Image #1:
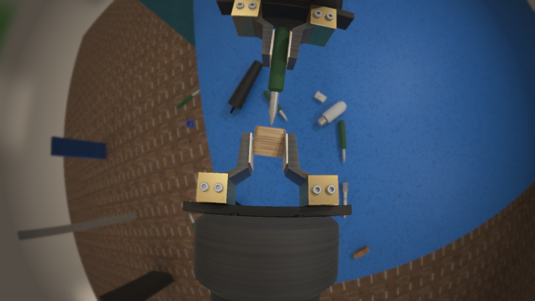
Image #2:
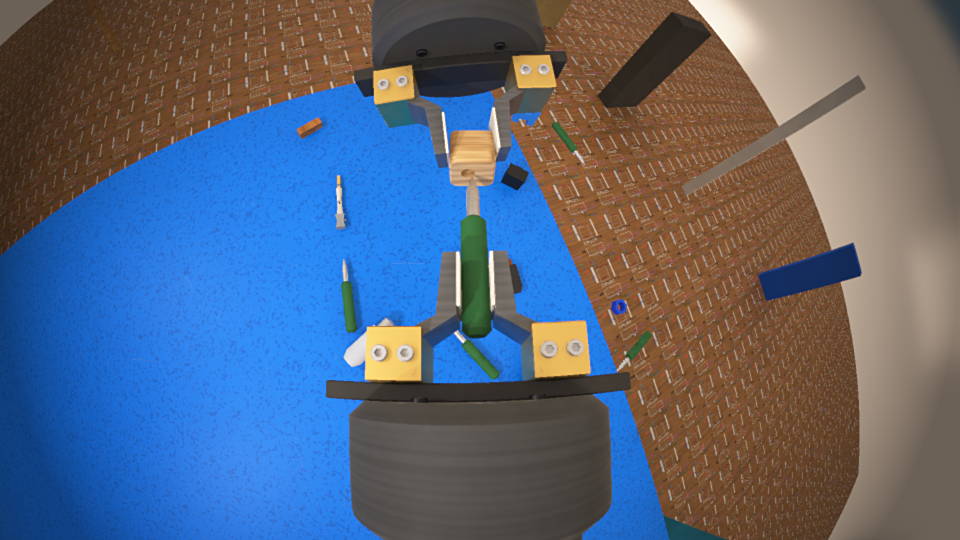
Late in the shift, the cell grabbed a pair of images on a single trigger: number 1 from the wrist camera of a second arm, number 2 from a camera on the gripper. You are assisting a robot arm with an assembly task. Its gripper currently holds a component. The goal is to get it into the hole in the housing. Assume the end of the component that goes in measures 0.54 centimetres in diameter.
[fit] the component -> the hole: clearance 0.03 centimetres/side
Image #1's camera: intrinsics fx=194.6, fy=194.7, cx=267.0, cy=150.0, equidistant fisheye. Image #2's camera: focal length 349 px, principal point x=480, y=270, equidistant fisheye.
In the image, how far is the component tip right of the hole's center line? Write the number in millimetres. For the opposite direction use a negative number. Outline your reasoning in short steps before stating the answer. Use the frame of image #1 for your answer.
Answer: Tip at x=271, y=125, hole at x=273, y=128
Gap along the axis ≈ 1.9 mm
Pushed straight in, it lands at x=271, y=127
Its miss has a component of 2.7 px left
Scale that way ≈ 1.54 px/mm
Offset = 2.7 / 1.54 = 1.8 mm
So: -1.8
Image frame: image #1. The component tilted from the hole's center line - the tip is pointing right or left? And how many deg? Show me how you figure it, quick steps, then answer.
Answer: Tip at x=271, y=125
50 mm back along its center line: x=280, y=51
If it were straight, that would be at x=280, y=53
The difference has a component of 0.5 px left
At about 1.48 px/mm, that's 0.5 / 1.48 = 0.3 mm
Its back end leans asin(0.3 / 50) = 0° that way
So: 0°
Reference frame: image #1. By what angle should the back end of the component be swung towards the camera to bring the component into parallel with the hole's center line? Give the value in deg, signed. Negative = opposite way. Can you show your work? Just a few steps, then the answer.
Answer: Tip at x=271, y=125
50 mm back along its center line: x=280, y=51
If it were straight, that would be at x=280, y=53
The difference has a component of 2.0 px closer to the camera
At about 0.59 px/mm, that's 2.0 / 0.59 = 3.4 mm
Its back end leans asin(3.4 / 50) = 4° that way, so its tip points farther from the camera
So: -4
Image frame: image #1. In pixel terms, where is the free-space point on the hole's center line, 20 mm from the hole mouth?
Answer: x=277, y=98
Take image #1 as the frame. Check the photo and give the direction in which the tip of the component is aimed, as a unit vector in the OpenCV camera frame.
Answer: [-0.12, 0.98, 0.15]
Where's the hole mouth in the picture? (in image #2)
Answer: x=467, y=173
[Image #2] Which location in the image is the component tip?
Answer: x=471, y=176
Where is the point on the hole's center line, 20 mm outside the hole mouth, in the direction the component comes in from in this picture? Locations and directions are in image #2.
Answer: x=468, y=213
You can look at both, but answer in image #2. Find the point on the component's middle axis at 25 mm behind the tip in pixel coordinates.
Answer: x=473, y=226
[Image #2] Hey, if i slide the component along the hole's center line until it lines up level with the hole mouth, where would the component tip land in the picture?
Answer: x=471, y=173
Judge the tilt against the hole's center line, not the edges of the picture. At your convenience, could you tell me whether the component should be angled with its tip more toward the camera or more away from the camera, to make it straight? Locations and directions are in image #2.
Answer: Toward
